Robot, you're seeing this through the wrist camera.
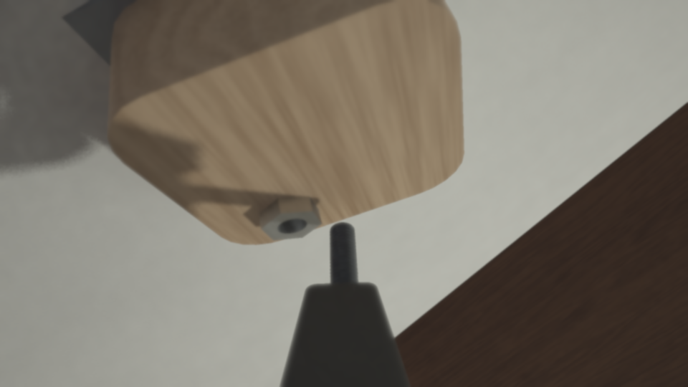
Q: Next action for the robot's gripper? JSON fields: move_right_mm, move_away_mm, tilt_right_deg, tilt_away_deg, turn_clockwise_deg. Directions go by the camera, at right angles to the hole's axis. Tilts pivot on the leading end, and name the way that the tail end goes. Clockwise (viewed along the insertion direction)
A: {"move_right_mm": -11.0, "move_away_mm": -1.6, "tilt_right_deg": 10, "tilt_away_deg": 17, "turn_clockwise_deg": 0}
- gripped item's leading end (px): (342, 230)
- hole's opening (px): (292, 226)
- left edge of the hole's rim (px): (277, 229)
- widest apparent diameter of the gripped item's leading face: 25 px
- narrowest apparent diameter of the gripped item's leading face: 17 px
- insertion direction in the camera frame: [-0.23, -0.83, 0.50]
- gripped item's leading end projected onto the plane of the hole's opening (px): (339, 218)
